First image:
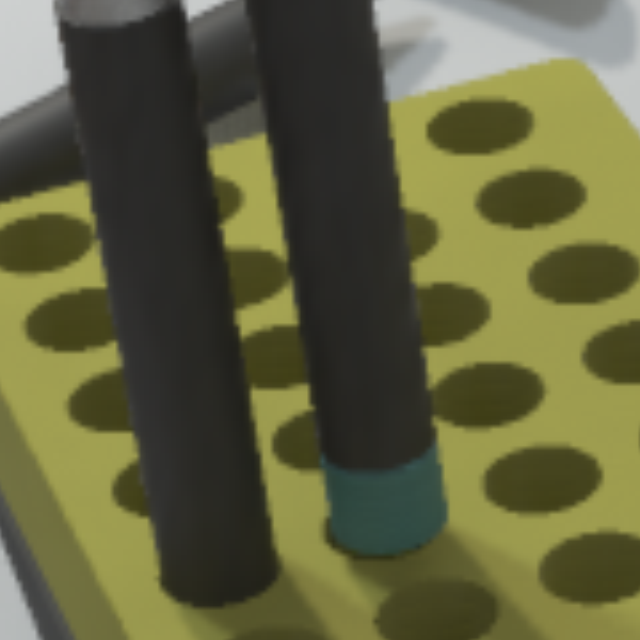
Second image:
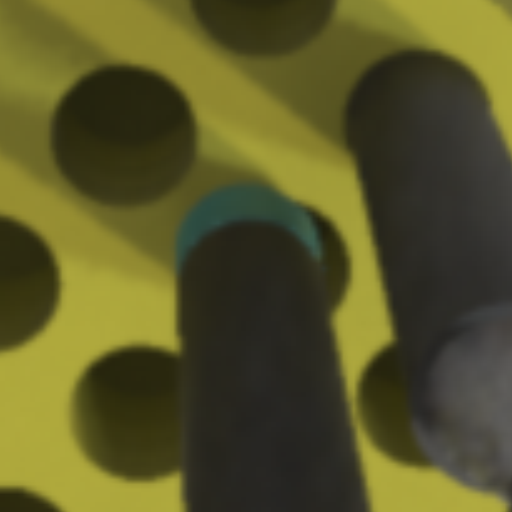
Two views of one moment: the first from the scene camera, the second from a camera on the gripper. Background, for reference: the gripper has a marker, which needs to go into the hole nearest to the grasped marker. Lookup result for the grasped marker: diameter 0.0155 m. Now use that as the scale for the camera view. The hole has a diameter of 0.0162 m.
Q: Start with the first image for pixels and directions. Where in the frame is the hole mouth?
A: [382, 524]
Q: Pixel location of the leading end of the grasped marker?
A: [390, 526]
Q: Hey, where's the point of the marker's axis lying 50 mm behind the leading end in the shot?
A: [339, 194]
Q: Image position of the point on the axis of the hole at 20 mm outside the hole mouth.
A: [363, 398]
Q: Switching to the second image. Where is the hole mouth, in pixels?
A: [277, 269]
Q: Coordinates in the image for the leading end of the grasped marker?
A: [245, 249]
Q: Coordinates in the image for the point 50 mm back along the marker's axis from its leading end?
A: [266, 424]
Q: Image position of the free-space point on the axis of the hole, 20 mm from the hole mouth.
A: [283, 329]
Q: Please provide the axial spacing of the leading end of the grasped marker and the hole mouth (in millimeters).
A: 2.8 mm
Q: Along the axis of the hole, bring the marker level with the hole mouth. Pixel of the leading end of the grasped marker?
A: [245, 241]
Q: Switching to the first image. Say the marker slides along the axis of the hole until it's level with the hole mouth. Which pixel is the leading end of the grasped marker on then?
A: [393, 543]
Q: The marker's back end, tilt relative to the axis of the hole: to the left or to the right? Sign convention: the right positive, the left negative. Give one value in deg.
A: -0.3
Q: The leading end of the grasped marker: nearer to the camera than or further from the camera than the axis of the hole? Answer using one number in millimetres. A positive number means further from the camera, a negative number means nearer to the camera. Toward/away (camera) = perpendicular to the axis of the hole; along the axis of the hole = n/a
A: -4.6
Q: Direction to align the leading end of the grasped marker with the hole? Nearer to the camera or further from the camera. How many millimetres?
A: further, 4.6 mm
